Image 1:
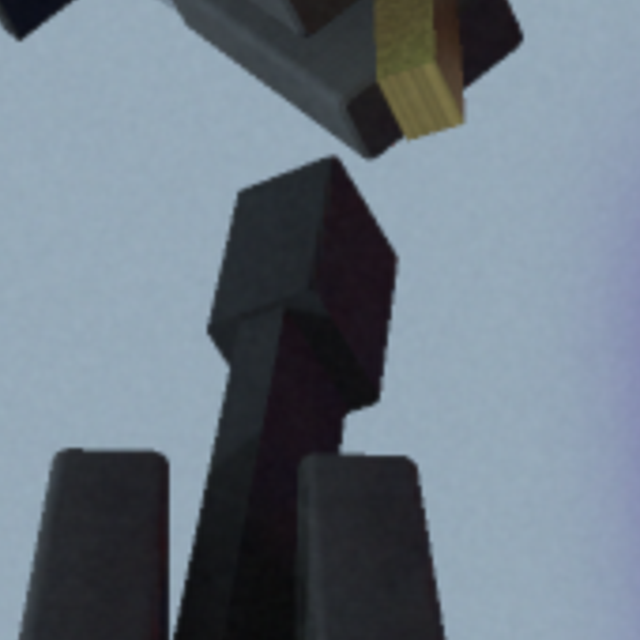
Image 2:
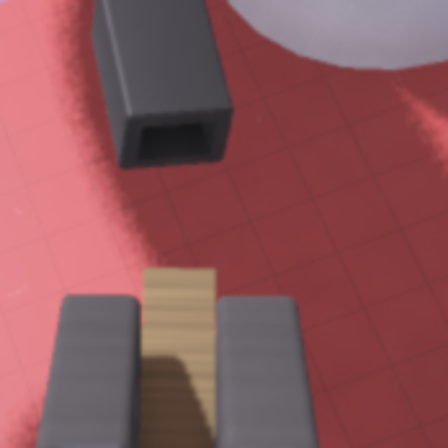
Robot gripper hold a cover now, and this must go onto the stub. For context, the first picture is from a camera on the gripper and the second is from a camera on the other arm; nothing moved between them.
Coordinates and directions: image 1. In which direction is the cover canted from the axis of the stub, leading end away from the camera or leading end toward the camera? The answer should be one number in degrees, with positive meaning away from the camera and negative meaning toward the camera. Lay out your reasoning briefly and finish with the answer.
Leading end at (318, 225)
30 mm back along its center line: (276, 459)
If it were straight, that would be at (321, 511)
The difference has a component of 46.6 px toward the camera
At about 9.19 px/mm, that's 46.6 / 9.19 = 5.1 mm
Its back end leans asin(5.1 / 30) = 10° that way, so its leading end points away from the camera
Answer: 10
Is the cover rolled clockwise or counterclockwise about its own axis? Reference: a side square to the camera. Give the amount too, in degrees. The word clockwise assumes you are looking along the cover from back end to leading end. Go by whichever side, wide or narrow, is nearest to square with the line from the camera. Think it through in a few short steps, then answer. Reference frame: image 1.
Across its leading end, its midline runs from (267, 244) to (369, 206)
Square to the camera, that would run from (261, 215) to (375, 235)
So it's rolled about 36° counterclockwise
Answer: counterclockwise, 36 degrees
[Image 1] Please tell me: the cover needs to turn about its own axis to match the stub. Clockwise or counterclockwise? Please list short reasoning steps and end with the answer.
Across its leading end, its midline runs from (267, 244) to (369, 206)
Matched to the stub, that would run from (265, 239) to (372, 211)
So it's rolled about 6° counterclockwise
Answer: clockwise
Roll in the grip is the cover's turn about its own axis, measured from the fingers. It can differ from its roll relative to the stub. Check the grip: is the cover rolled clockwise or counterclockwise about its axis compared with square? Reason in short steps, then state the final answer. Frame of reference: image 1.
Across its leading end, its midline runs from (267, 244) to (369, 206)
Square in the fingers, that would run from (261, 220) to (375, 229)
So it's rolled about 29° counterclockwise
Answer: counterclockwise
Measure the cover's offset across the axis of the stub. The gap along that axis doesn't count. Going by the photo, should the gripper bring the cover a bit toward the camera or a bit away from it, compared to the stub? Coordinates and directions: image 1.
A bit toward the camera, 2.6 mm.
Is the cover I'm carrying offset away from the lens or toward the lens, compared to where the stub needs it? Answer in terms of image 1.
It's offset away from the lens.
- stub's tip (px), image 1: (421, 101)
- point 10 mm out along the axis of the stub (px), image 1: (425, 183)
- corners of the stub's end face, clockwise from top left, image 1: (376, 79), (435, 61), (465, 123), (407, 141)
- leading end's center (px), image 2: (176, 141)
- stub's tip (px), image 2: (178, 282)
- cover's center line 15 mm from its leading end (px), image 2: (151, 33)
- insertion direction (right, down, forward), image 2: [-0.06, 0.78, -0.62]
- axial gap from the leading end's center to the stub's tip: 11.6 mm
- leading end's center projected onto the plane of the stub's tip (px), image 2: (175, 230)
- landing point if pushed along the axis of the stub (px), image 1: (317, 129)
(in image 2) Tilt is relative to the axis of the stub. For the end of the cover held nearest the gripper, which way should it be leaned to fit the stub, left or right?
right
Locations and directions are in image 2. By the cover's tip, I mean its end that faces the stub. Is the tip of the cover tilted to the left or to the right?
The tip is tilted to the right.
